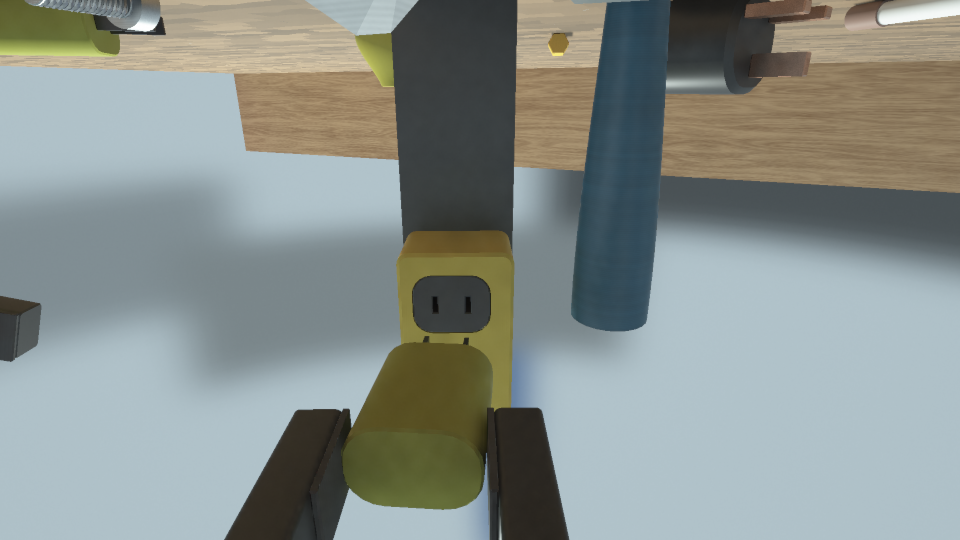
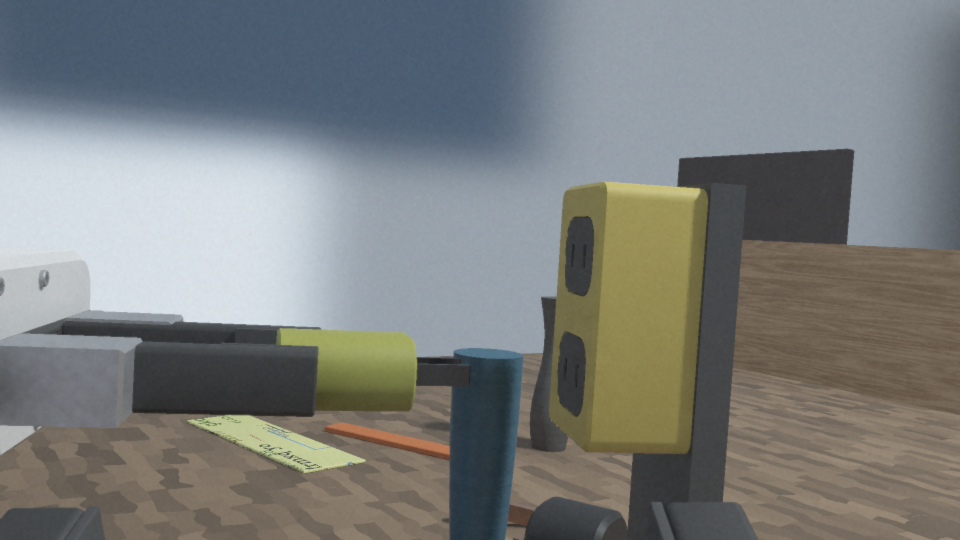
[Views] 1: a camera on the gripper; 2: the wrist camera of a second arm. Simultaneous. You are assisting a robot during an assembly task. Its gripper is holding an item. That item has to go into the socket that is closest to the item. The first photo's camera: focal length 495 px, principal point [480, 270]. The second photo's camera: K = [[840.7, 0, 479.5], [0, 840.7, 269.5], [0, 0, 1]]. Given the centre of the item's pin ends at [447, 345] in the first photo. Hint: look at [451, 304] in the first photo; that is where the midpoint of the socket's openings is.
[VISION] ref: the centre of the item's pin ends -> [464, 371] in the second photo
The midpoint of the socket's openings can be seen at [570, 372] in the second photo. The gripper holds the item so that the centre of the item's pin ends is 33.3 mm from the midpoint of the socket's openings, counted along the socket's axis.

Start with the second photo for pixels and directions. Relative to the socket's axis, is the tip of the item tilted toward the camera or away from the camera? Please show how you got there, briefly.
If it were straight, the item would be seen about 81° from end-on
It's seen about 76° from end-on
Its tail end leans 81 - 76 = 5° toward the camera, so its tip points away from the camera
So: away

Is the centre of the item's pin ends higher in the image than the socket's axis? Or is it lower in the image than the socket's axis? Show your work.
Tip at [464, 371], socket at [570, 372]
Gap along the axis ≈ 33.3 mm
Pushed straight in, it lands at [570, 375]
Its miss has a component of 2.7 px down in the image
Scale that way ≈ 3.24 px/mm
Offset = 2.7 / 3.24 = 0.8 mm
So: lower
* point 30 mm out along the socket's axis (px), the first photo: [447, 342]
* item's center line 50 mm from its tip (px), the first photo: [416, 452]
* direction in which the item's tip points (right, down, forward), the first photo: [0.08, -0.34, 0.94]
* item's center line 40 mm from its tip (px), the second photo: [332, 369]
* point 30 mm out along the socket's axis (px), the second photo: [475, 369]
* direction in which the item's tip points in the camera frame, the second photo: [0.97, 0.05, 0.26]
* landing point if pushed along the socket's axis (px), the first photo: [451, 302]
